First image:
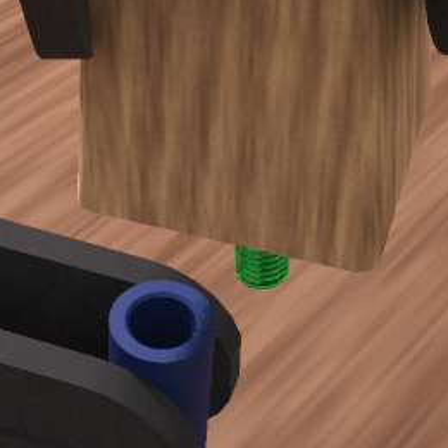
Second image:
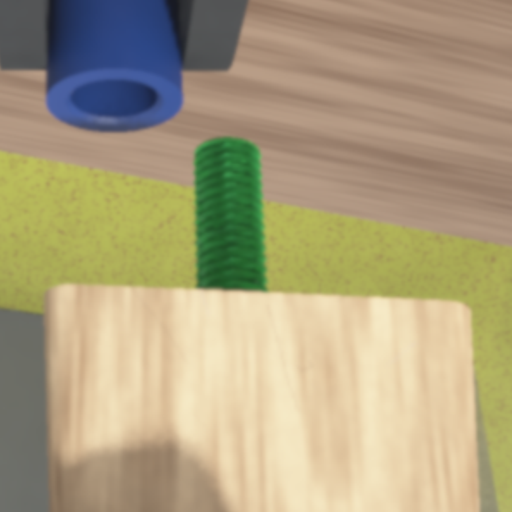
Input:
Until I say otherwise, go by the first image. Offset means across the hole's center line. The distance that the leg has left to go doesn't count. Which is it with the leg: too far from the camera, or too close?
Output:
Too far from the camera, 8 mm.

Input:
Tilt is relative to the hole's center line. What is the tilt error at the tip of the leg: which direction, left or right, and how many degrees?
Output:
Right, 4°

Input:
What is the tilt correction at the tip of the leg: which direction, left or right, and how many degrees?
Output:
Left, 4°

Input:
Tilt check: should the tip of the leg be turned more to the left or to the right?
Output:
left

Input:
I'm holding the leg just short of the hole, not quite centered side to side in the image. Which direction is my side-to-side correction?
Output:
Leftward.

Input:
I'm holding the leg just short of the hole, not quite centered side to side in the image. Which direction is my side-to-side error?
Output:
Rightward.
